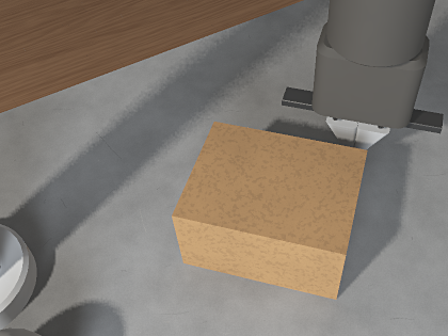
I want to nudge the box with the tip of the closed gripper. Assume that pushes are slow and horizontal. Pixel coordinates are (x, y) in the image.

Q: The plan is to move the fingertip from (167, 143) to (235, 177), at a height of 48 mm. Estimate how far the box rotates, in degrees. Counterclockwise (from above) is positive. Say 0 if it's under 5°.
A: 0
